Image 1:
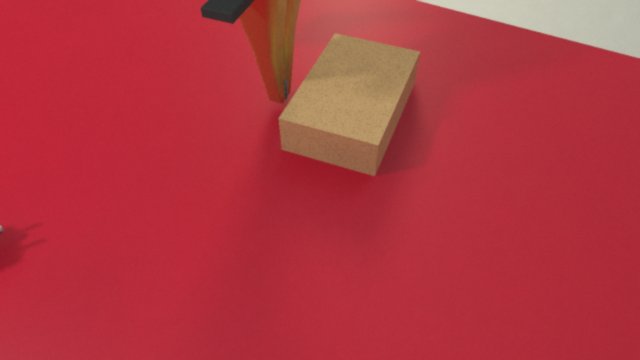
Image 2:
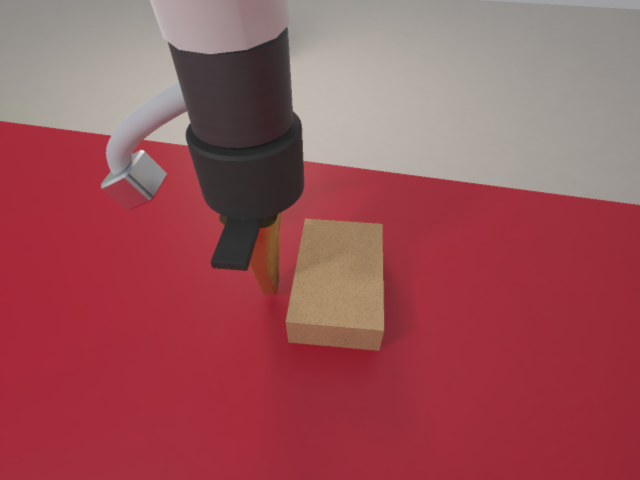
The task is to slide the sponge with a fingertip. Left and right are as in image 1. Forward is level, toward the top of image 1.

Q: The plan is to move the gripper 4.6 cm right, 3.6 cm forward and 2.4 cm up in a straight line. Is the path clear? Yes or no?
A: No
